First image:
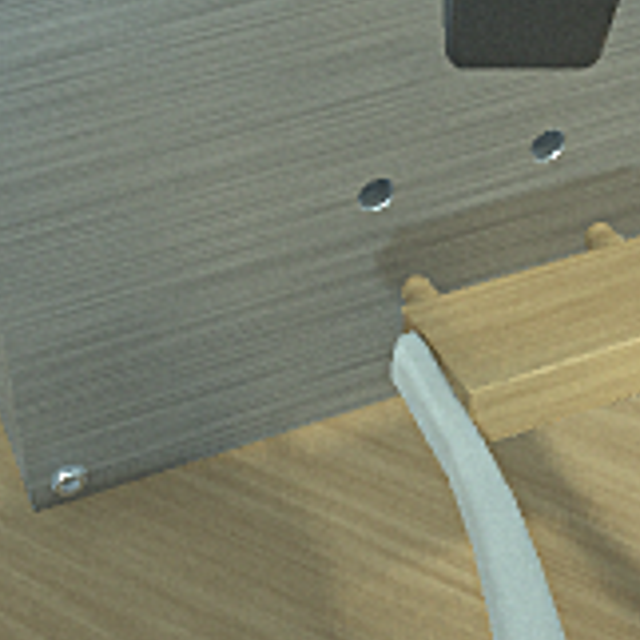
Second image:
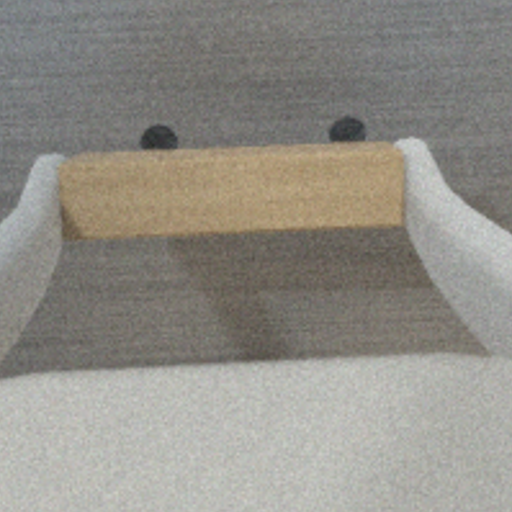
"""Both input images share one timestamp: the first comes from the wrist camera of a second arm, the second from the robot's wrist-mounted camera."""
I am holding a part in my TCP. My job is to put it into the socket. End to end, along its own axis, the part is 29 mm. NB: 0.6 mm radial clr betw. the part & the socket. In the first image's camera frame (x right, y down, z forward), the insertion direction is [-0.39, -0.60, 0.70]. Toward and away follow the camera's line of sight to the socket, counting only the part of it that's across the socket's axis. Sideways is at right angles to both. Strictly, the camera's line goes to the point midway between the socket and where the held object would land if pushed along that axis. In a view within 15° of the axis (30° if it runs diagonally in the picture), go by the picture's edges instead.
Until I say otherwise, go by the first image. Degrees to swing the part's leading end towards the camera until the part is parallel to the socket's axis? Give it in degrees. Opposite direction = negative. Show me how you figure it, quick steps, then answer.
If it were straight, the part would be seen about 52° from end-on
It's seen about 40° from end-on
Its rear end leans 52 - 40 = 12° nearer to the camera, so its leading end points further from the camera
=> 12
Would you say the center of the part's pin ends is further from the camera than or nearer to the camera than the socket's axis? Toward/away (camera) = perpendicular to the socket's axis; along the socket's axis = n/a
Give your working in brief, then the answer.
The first image: leading end at (505,260), socket at (463,169)
The second image: leading end at (234,175), socket at (253,139)
Let g be the gap along the axis, d the offset away from the first image's camera, and s the offset to the right in the first image
s ≈ -2.1 mm
In the first image it looks 12.9 mm out along the axis: 0.76 g + 0.65 d = 12.9
In the second image it looks 4.3 mm out along the axis: 0.29 g + 0.88 d - 0.38 s = 4.3
Solving: g = 18.9 mm, d = -2.2 mm
=> nearer
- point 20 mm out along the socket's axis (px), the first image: (528,264)
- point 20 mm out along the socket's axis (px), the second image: (258,184)
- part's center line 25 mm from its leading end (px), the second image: (233,192)
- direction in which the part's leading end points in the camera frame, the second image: [-0.04, -0.11, 0.99]
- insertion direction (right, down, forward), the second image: [-0.06, -0.35, 0.94]
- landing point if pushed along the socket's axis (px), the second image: (232,133)
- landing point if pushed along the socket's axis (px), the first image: (444,169)
